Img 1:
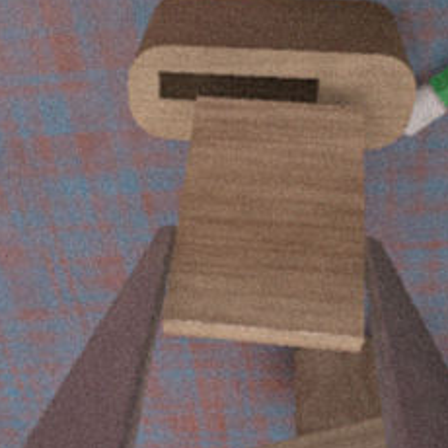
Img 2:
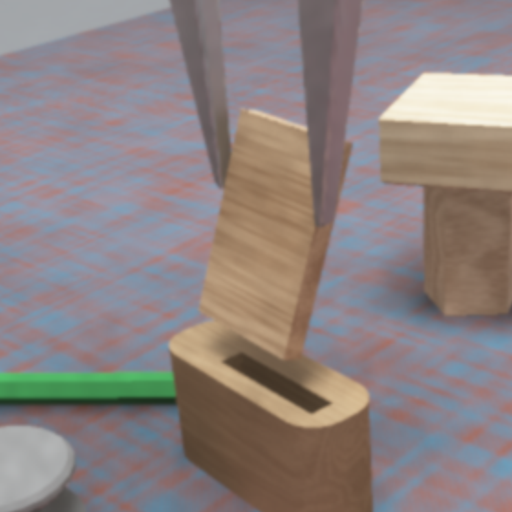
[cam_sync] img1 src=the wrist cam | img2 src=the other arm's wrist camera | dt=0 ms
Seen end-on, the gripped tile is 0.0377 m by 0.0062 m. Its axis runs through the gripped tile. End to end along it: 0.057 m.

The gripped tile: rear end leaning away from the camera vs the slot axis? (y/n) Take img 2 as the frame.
Yes
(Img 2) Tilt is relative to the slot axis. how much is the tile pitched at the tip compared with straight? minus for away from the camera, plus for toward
+11.4°
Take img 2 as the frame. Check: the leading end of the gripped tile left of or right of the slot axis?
Left
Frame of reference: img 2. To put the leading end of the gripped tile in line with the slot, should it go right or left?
Right
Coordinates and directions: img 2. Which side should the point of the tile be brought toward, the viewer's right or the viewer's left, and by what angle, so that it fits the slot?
The viewer's right, 17.5°
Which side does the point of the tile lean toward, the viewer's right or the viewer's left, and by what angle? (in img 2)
The viewer's left, 17.5°
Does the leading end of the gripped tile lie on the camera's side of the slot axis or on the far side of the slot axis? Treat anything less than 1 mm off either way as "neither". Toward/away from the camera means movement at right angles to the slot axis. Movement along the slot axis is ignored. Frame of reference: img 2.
Far side
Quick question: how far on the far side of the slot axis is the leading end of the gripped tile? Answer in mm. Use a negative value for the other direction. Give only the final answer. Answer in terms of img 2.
+7.9
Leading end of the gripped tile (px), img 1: (278, 110)
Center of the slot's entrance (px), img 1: (237, 89)
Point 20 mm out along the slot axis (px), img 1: (233, 128)
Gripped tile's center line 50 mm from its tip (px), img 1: (263, 302)
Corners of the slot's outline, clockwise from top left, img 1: (158, 70), (320, 78), (316, 107), (158, 99)
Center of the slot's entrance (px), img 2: (274, 381)
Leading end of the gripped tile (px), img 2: (247, 334)
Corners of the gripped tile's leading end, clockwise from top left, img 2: (198, 311), (215, 311), (300, 359), (283, 360)
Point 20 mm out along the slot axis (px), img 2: (268, 316)
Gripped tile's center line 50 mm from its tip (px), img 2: (288, 152)
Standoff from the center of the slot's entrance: 10.8 mm
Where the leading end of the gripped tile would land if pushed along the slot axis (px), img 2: (250, 369)
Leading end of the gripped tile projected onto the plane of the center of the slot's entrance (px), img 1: (279, 89)
